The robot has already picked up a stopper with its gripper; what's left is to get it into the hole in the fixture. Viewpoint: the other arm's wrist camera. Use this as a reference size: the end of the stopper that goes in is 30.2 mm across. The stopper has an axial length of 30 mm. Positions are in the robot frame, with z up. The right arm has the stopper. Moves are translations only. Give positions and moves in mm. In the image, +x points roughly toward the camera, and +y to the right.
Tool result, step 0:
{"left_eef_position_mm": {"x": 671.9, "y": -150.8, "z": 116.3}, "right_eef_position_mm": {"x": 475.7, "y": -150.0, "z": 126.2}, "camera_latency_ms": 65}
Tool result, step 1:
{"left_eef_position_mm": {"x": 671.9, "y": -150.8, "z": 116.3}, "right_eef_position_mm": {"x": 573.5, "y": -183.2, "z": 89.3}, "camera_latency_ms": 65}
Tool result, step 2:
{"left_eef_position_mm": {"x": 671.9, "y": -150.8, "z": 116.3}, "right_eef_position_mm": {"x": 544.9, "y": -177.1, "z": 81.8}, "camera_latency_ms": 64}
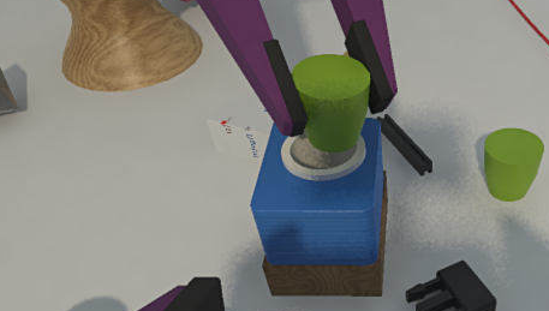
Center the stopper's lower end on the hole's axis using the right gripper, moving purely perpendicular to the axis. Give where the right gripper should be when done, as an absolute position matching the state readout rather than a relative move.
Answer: {"x": 545.1, "y": -182.3, "z": 81.8}
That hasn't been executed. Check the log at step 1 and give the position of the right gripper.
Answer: {"x": 573.5, "y": -183.2, "z": 89.3}
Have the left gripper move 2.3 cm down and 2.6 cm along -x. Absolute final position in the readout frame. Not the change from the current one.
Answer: {"x": 645.9, "y": -150.8, "z": 93.3}
